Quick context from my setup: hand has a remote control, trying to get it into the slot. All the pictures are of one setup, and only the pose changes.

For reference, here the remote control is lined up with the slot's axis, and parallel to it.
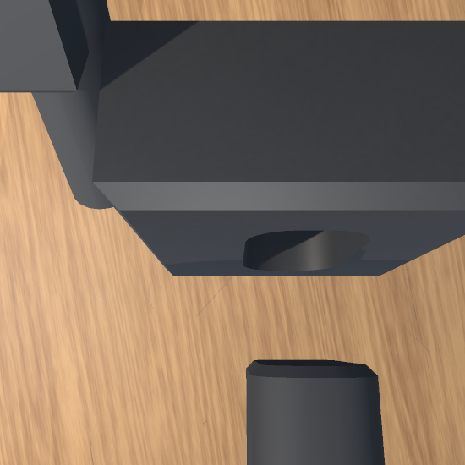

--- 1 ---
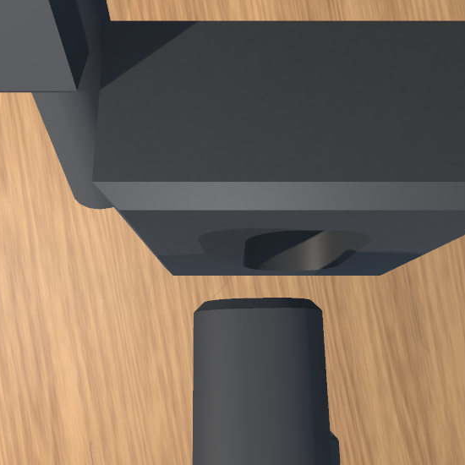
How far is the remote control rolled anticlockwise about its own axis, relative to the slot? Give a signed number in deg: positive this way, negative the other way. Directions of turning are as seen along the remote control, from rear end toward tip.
3
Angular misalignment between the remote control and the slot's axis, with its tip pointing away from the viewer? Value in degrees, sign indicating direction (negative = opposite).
0
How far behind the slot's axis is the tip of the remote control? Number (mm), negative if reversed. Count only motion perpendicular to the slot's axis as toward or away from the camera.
-4.2

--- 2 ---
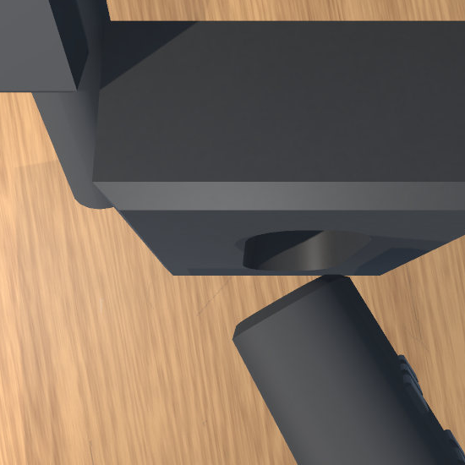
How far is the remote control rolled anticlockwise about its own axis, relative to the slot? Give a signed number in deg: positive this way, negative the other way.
19
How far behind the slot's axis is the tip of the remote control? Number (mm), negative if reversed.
-2.3

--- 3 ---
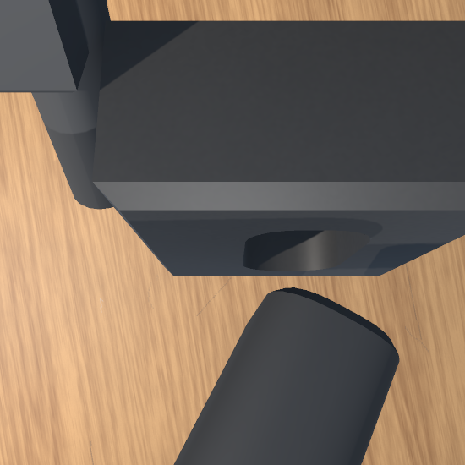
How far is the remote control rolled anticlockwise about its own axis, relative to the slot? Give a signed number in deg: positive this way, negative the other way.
-3
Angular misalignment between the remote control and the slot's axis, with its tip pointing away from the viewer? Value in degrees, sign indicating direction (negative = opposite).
15
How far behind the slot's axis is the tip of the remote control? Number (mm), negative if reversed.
-8.4

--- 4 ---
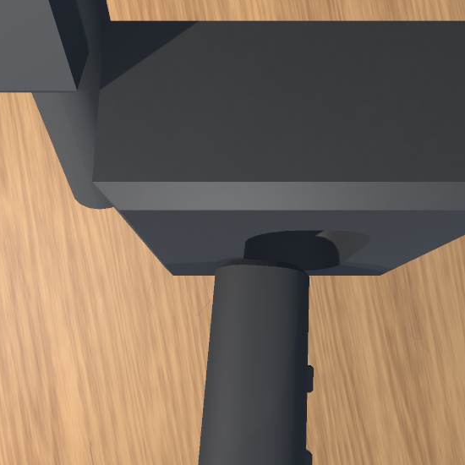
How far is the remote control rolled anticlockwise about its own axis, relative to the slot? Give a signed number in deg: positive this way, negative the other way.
0
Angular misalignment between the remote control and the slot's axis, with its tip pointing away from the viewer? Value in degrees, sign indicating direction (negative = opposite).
5
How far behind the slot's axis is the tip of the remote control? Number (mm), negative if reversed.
16.1

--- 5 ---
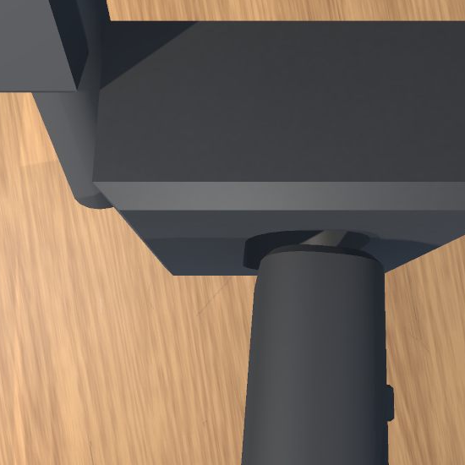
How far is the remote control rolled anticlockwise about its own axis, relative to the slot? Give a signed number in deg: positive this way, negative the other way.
0
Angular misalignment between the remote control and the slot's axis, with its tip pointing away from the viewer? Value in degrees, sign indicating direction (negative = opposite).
6
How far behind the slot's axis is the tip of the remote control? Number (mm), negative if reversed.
-1.2

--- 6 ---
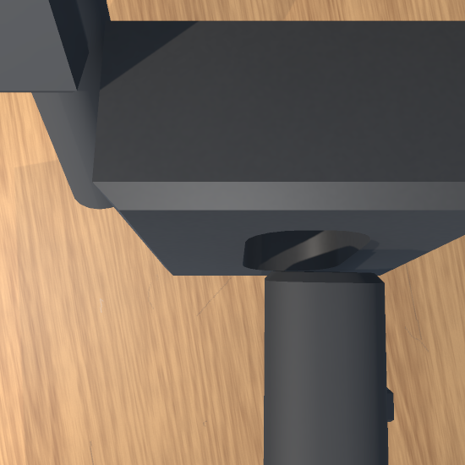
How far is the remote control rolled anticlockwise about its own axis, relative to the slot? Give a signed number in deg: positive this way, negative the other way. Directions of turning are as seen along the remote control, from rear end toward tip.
3
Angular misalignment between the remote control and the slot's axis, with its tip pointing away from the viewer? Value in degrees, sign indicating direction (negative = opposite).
-9
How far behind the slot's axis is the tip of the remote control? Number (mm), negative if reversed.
2.0

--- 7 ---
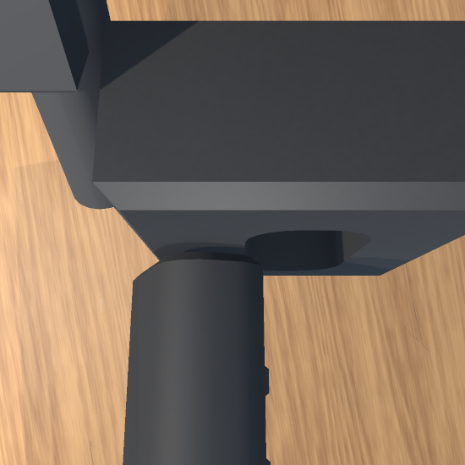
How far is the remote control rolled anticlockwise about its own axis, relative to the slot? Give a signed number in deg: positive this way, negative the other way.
-22
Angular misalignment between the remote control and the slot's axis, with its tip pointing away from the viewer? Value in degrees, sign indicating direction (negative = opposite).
0
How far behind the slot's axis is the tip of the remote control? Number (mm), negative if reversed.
5.2
